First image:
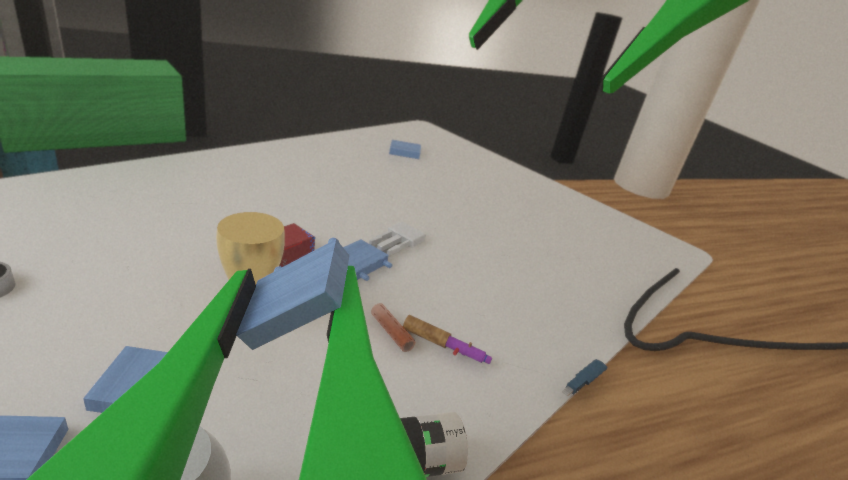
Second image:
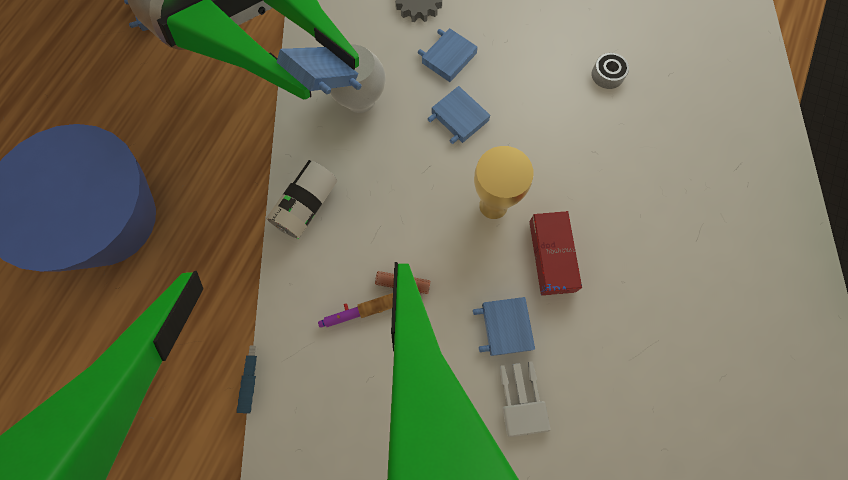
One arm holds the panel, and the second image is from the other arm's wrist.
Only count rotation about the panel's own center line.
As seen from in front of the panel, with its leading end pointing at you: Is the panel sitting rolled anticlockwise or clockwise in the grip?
clockwise
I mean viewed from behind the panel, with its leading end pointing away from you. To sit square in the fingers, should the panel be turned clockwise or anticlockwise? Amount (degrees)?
28° clockwise
